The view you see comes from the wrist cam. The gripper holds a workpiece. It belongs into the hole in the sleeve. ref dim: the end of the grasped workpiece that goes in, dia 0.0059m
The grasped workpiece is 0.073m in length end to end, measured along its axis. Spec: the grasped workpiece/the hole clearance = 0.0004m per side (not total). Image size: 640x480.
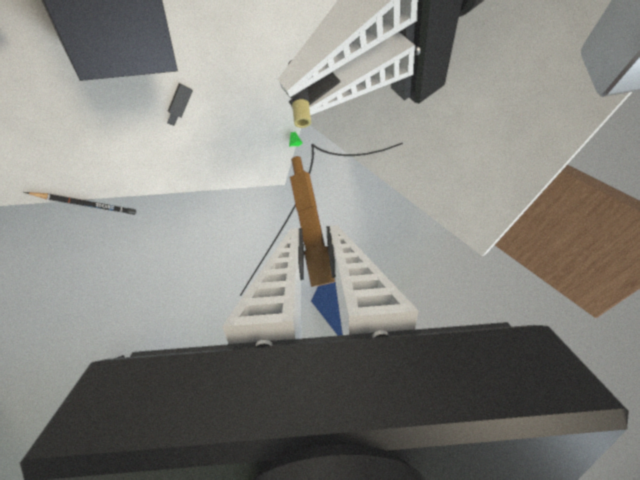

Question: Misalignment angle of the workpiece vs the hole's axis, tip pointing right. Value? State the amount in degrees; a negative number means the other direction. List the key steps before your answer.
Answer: Tip at (296, 158)
50 mm back along its center line: (314, 242)
If it were straight, that would be at (305, 244)
The difference has a component of 9.1 px right
At about 1.85 px/mm, that's 9.1 / 1.85 = 4.9 mm
Its tail end leans asin(4.9 / 50) = 6° that way, so its tip points left
=> -6
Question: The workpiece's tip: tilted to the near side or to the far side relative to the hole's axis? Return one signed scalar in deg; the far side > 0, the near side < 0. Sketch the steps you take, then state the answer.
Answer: If it were straight, the workpiece would be seen about 64° from end-on
It's seen about 63° from end-on
Its tail end leans 64 - 63 = 1° to the near side, so its tip points to the far side
=> 1
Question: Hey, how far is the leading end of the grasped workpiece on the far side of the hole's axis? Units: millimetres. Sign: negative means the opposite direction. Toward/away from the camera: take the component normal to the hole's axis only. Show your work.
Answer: Tip at (296, 158), hole at (302, 123)
Gap along the axis ≈ 18.8 mm
Pushed straight in, it lands at (292, 128)
Its miss has a component of 4.7 px to the far side
Scale that way ≈ 0.99 px/mm
Offset = 4.7 / 0.99 = 4.7 mm
=> 4.7
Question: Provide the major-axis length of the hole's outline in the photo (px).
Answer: 12 px
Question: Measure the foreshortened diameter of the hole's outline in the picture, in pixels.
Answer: 7 px
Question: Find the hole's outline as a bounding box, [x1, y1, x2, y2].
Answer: [296, 119, 308, 126]
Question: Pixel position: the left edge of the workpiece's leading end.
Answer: (290, 159)
